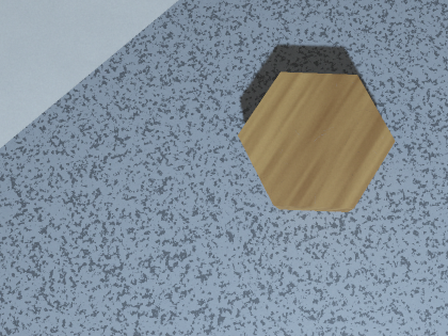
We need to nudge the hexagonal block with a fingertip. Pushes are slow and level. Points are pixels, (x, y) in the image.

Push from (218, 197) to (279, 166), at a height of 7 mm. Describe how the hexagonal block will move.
It slides along with almost no turn.
